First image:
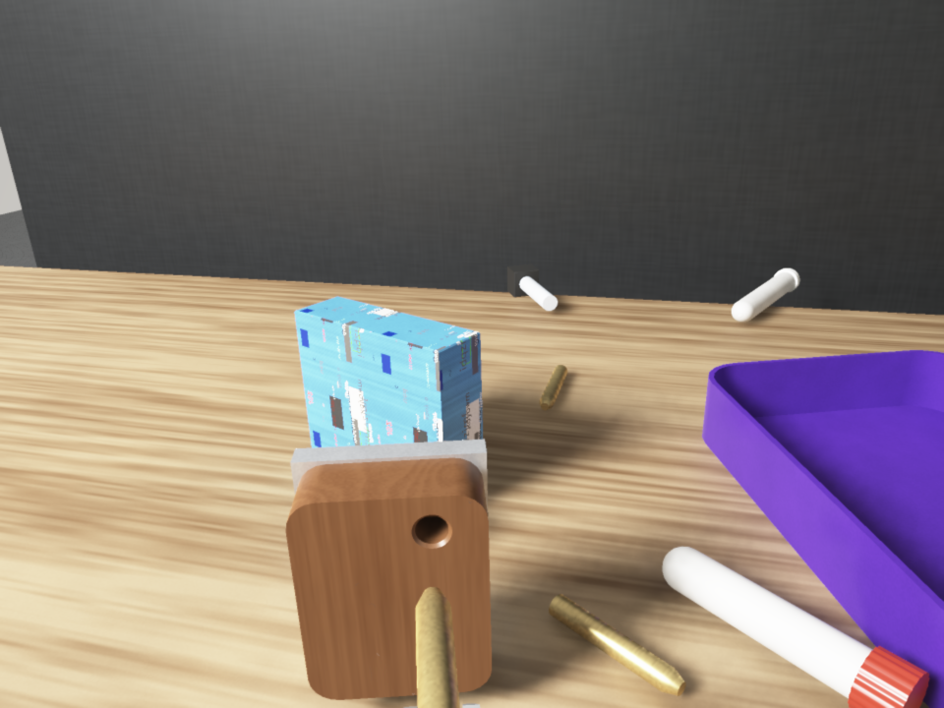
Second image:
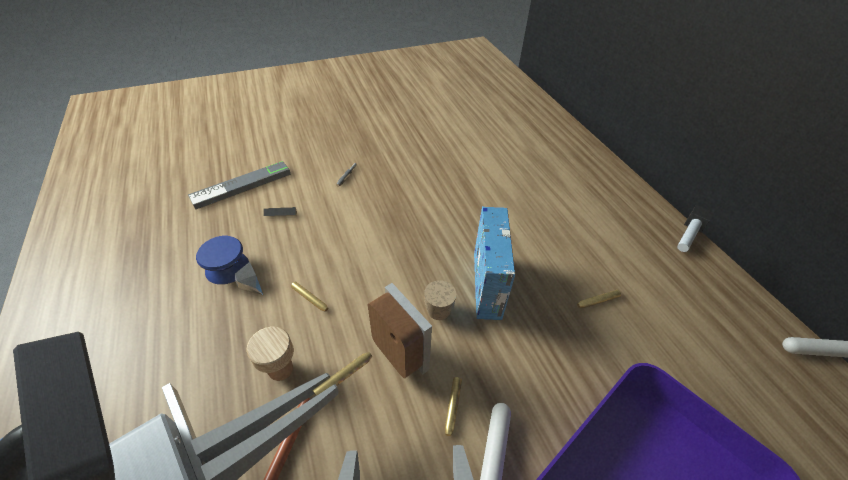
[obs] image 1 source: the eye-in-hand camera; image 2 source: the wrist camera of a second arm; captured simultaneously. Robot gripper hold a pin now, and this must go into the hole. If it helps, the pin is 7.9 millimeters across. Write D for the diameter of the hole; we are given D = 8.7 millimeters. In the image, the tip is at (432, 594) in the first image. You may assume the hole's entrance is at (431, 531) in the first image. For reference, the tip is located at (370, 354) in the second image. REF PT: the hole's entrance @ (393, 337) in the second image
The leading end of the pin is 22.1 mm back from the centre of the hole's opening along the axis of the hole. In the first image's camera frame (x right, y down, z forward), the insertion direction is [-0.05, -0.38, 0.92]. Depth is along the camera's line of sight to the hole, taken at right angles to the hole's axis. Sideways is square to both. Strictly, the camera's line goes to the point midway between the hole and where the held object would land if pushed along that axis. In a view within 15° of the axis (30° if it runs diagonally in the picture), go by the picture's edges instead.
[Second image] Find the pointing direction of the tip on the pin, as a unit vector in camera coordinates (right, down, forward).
[0.76, -0.48, 0.45]
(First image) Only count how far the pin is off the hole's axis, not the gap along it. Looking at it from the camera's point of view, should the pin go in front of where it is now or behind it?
front
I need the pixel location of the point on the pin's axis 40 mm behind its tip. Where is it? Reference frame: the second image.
(326, 387)
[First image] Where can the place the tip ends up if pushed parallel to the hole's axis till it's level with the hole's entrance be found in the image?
(432, 535)
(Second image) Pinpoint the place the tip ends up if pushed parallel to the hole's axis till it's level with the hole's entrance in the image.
(393, 338)
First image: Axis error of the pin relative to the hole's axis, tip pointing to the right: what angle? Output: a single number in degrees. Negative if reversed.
-2
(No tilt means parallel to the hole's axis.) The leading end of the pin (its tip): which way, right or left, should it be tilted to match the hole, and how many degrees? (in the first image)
Right, 2°
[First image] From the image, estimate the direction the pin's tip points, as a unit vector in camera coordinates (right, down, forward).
[-0.09, -0.38, 0.92]
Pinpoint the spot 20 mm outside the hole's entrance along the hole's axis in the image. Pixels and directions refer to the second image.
(372, 352)
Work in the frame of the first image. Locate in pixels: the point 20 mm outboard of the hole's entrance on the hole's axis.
(432, 584)
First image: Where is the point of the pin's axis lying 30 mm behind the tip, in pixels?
(438, 704)
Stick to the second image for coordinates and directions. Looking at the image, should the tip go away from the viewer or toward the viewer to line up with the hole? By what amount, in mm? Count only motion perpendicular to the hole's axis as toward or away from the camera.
toward, 0.9 mm
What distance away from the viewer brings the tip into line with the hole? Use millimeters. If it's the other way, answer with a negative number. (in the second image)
-0.9
